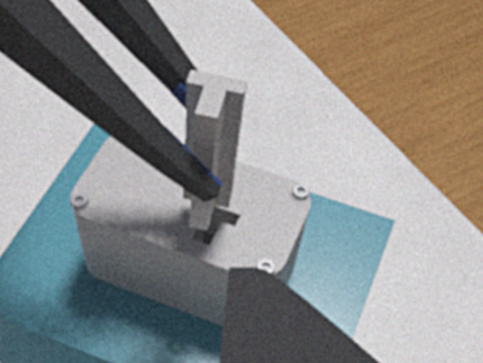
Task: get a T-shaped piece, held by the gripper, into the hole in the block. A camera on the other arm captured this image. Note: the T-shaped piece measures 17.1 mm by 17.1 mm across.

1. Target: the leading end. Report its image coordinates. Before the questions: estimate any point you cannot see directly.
[203, 210]
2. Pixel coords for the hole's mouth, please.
[210, 224]
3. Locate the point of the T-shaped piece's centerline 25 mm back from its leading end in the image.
[207, 159]
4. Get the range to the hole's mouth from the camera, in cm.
24.3 cm
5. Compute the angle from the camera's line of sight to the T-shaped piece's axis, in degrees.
40
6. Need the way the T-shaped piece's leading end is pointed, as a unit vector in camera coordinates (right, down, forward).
[-0.05, 0.47, 0.88]
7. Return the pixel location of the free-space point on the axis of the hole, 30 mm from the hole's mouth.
[212, 166]
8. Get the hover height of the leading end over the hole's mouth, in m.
0.0070
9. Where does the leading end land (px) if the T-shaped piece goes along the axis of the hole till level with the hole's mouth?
[203, 222]
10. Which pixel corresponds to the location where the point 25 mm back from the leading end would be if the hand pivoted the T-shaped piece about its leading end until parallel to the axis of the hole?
[205, 159]
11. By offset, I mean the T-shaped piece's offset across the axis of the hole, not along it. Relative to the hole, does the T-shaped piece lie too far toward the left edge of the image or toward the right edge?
It lies too far toward the left edge.
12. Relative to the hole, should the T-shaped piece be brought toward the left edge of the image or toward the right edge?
It should be brought toward the right edge.
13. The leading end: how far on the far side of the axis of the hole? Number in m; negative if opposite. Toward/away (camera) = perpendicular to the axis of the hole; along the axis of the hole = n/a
0.0008
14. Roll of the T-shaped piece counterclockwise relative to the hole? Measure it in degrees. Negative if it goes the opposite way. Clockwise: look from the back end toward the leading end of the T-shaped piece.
10
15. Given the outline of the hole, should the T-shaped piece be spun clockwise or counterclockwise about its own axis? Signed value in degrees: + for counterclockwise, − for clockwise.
-10
